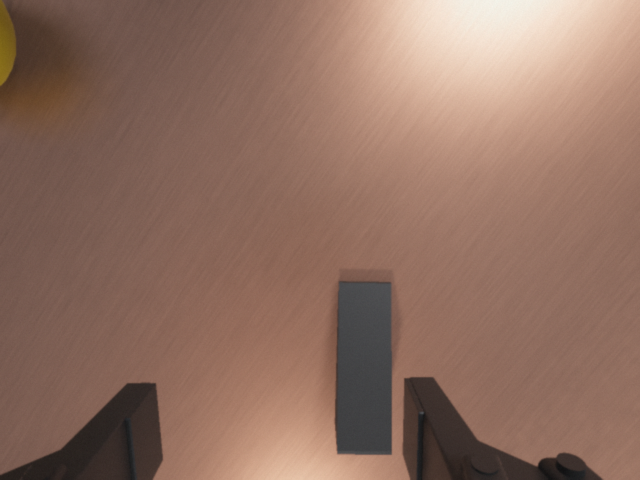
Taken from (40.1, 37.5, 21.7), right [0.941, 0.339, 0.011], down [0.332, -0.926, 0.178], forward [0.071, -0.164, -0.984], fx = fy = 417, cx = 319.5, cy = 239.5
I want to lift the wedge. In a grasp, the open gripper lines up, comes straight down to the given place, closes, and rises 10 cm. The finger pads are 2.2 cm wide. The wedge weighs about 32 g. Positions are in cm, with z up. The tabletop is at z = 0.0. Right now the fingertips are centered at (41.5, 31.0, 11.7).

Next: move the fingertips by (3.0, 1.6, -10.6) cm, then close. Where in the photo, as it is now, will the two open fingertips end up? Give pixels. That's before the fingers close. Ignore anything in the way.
(300, 287) and (425, 284)

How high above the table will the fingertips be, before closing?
1.1 cm

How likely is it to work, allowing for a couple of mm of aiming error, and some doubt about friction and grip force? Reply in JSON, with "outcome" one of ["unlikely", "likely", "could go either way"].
{"outcome": "unlikely"}
